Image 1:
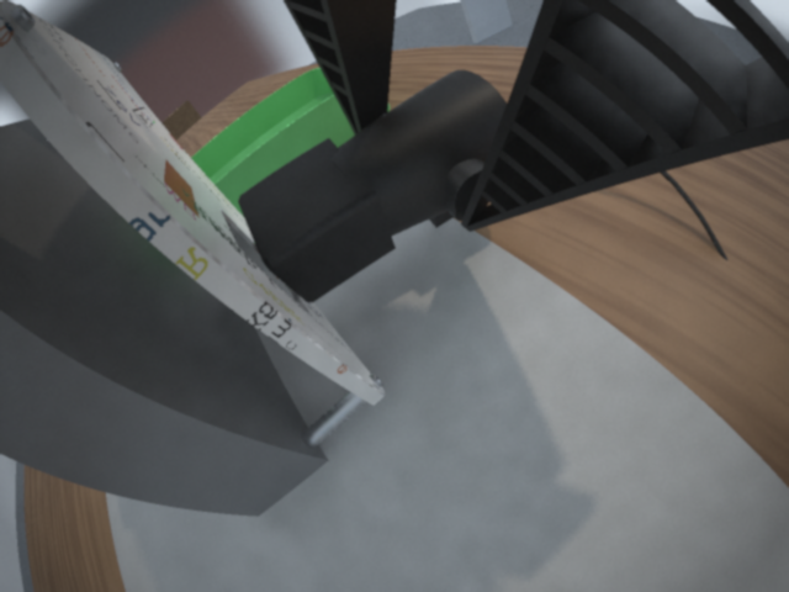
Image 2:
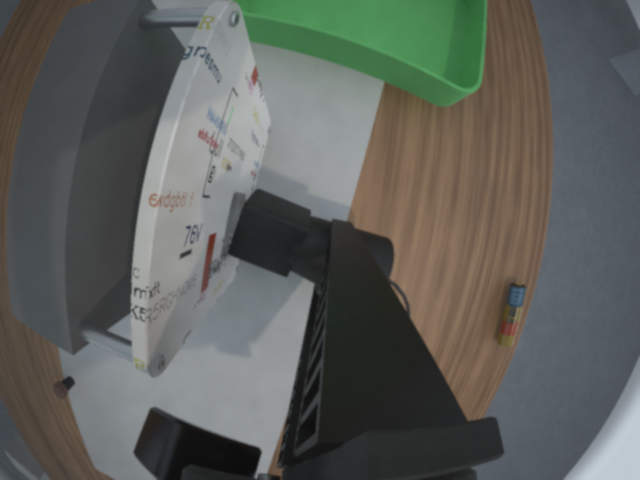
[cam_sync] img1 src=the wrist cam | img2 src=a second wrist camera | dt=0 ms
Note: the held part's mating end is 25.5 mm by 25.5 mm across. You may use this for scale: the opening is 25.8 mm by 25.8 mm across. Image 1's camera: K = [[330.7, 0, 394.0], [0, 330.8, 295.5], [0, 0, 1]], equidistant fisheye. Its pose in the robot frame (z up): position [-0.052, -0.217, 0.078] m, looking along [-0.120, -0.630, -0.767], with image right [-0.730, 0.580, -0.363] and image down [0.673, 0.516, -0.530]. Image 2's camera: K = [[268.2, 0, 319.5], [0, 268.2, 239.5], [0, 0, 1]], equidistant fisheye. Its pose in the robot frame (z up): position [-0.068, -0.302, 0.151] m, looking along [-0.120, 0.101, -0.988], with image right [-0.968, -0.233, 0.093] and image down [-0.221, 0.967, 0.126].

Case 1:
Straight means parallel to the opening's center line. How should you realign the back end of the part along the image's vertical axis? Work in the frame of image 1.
Tilt it up
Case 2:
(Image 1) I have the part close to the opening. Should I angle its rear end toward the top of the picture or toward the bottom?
Top
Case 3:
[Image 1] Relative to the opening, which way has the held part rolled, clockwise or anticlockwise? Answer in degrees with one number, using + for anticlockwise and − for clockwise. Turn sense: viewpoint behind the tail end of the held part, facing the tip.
18
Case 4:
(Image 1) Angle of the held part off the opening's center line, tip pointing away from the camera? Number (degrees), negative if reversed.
7
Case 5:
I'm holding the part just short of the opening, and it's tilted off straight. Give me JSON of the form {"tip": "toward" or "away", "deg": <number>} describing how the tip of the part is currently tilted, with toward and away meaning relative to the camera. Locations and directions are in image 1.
{"tip": "away", "deg": 7}
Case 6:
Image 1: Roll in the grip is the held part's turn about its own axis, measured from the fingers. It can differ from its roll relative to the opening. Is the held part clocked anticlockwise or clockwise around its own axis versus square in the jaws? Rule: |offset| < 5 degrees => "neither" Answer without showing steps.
Clockwise
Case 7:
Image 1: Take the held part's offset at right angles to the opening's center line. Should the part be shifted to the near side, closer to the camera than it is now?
Yes
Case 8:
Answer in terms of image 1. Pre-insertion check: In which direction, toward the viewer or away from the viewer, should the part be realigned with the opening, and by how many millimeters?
Toward the viewer, 3 mm
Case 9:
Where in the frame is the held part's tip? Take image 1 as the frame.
[272, 252]
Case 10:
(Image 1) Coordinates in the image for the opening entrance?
[263, 260]
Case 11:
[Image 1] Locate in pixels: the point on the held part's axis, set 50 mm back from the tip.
[434, 152]
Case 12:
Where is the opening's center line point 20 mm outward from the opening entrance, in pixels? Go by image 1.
[324, 206]
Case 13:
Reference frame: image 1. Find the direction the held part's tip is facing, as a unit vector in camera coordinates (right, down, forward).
[-0.83, 0.55, -0.06]
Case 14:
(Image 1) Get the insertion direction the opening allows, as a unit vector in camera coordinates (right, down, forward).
[-0.73, 0.67, -0.12]
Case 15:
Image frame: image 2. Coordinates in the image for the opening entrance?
[234, 224]
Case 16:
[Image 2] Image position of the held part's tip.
[242, 219]
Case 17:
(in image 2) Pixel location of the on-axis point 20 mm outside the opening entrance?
[278, 234]
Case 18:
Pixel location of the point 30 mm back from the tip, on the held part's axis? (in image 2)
[304, 244]
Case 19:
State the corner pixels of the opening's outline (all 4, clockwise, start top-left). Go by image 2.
[233, 193], [245, 196], [234, 248], [220, 258]
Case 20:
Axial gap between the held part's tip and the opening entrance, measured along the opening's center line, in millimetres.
3 mm
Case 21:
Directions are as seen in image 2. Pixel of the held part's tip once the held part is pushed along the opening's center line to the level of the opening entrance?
[236, 218]
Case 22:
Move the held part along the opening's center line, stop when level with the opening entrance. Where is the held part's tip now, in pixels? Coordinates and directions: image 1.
[264, 260]
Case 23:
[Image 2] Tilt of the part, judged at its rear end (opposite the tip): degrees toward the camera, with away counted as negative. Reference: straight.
-4°
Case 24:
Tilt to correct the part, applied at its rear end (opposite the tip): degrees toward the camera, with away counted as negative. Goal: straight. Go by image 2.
4°
